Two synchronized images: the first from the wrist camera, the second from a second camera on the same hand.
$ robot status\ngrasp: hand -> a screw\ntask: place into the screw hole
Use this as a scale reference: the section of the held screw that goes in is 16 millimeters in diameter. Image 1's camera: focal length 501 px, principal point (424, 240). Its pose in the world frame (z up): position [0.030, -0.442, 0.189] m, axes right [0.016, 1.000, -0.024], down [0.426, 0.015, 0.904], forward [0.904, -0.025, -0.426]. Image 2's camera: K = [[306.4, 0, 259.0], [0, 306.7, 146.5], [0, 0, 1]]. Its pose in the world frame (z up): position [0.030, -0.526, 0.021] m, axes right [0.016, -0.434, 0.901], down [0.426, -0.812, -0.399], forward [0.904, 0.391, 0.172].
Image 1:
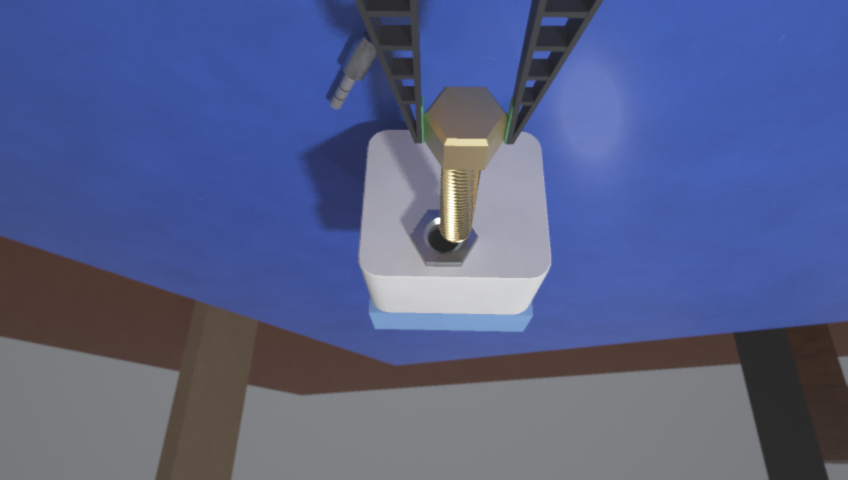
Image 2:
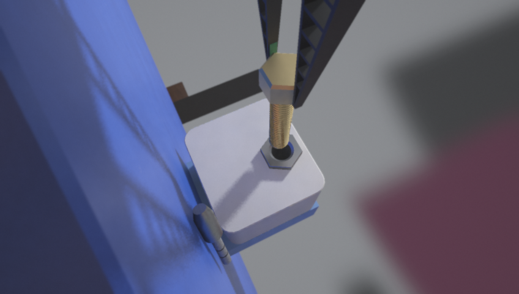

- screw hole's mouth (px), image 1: (443, 235)
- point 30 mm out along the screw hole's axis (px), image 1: (445, 206)
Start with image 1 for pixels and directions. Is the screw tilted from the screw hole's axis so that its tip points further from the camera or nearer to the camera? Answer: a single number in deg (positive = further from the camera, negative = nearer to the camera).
0
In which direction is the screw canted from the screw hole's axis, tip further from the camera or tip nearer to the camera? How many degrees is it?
0 deg
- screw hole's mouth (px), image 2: (281, 149)
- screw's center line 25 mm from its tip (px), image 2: (279, 124)
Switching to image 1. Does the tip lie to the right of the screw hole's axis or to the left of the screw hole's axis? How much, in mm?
5.5 mm right
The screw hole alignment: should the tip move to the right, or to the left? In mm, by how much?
5.5 mm left
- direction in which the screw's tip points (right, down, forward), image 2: [0.02, 0.43, 0.90]
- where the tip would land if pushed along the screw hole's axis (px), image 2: (278, 144)
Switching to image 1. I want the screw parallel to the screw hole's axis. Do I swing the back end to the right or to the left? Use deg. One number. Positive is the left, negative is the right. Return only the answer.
0
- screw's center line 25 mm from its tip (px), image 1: (457, 203)
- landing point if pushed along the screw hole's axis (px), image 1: (454, 235)
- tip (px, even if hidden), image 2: (278, 140)
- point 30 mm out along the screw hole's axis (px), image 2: (283, 132)
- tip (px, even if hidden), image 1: (455, 228)
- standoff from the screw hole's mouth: 7.7 mm
